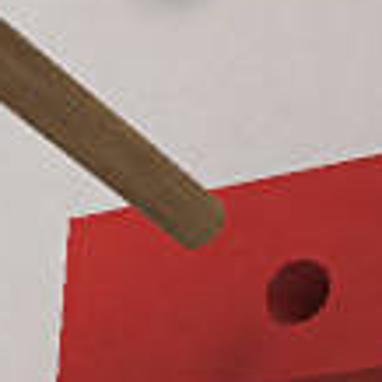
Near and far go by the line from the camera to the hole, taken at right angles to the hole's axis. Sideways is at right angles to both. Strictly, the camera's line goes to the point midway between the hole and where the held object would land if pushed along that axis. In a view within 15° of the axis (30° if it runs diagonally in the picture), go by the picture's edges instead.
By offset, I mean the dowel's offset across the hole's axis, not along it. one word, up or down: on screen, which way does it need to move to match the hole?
up

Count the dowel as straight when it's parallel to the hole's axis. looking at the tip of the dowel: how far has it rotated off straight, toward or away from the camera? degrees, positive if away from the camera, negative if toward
-2°
